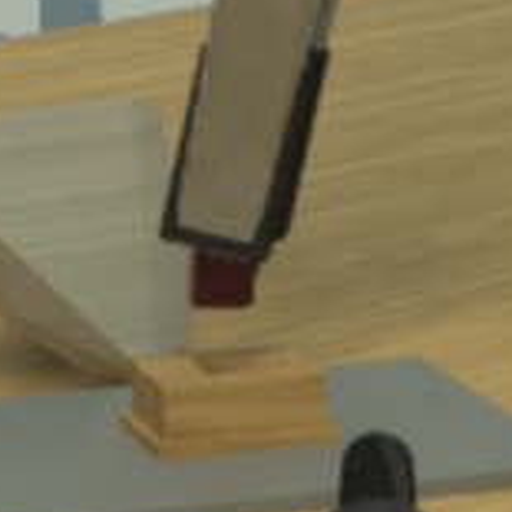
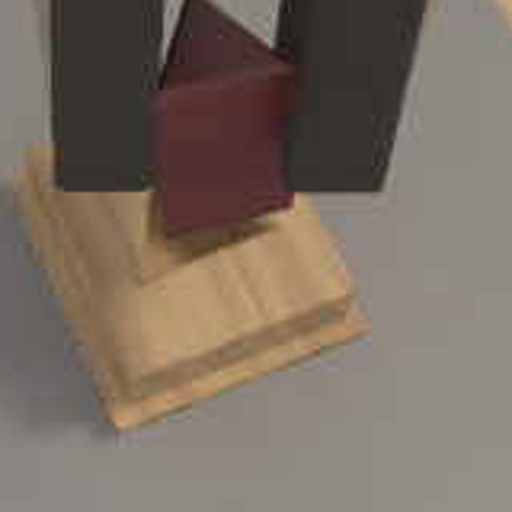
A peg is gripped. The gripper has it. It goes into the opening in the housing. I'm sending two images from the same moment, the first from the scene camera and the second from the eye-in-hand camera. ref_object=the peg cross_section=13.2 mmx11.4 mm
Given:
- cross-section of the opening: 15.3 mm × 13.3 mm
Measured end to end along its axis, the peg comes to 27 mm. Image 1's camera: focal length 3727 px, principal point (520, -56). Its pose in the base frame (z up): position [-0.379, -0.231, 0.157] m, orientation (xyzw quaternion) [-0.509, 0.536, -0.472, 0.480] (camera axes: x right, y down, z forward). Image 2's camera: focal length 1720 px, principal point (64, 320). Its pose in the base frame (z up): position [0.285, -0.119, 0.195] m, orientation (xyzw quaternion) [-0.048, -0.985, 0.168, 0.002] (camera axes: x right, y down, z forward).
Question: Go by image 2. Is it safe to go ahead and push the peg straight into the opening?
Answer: No. Swing the peg's tail end 6° right and 4° toward the camera, pivoting on its tip. Roll it 9° counterclockwise, as seen from its tail end. Shift the peg 0.28 cm left and 0.17 cm away from the camera. Then push it straight in.
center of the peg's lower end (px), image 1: (210, 307)
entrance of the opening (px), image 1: (226, 364)
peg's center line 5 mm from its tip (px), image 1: (211, 278)
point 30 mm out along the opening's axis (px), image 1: (219, 195)
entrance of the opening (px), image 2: (188, 218)
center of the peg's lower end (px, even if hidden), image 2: (219, 196)
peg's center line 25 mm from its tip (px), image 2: (212, 61)
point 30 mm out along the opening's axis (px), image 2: (206, 90)
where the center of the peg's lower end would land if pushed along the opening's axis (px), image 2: (211, 236)
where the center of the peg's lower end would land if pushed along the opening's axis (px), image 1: (212, 367)
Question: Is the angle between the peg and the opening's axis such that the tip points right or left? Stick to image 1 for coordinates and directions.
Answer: left
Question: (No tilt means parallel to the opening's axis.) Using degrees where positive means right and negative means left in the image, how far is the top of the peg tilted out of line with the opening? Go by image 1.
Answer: 6°
